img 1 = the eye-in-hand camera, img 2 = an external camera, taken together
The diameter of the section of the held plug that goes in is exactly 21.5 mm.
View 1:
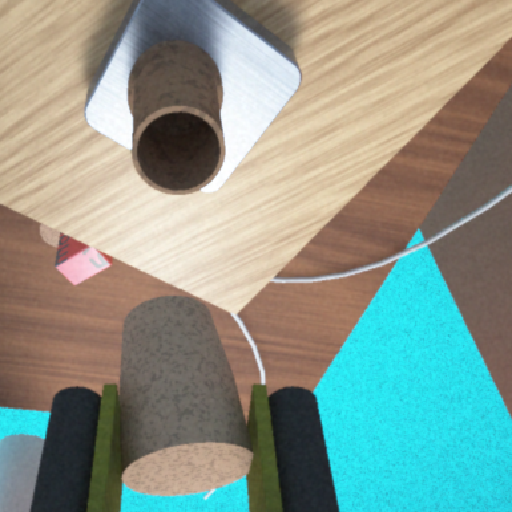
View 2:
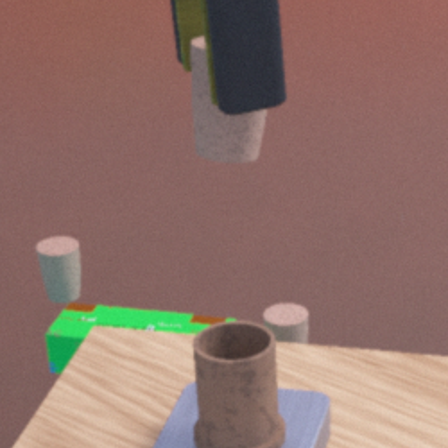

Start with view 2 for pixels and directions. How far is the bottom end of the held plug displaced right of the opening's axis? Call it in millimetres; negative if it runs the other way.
1
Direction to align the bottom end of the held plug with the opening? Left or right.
left
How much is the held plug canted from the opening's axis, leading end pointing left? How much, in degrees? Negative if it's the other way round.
6
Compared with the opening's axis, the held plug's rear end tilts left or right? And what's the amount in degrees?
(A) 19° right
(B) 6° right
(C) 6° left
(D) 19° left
B
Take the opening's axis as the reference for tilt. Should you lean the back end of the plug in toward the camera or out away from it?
toward
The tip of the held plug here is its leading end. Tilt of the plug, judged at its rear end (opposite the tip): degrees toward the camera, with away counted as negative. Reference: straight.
-8°
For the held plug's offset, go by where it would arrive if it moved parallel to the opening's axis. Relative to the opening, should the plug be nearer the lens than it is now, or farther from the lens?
Farther
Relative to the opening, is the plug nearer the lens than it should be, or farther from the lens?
Nearer
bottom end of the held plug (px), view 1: (167, 324)
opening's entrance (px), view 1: (178, 153)
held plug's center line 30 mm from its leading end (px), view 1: (188, 465)
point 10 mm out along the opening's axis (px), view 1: (180, 173)
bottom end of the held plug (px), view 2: (227, 154)
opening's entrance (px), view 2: (234, 341)
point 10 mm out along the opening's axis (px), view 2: (232, 313)
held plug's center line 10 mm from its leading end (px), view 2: (228, 119)
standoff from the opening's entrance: 64 mm
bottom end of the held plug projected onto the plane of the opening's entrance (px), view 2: (238, 347)
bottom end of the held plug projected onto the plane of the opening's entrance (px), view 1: (163, 153)
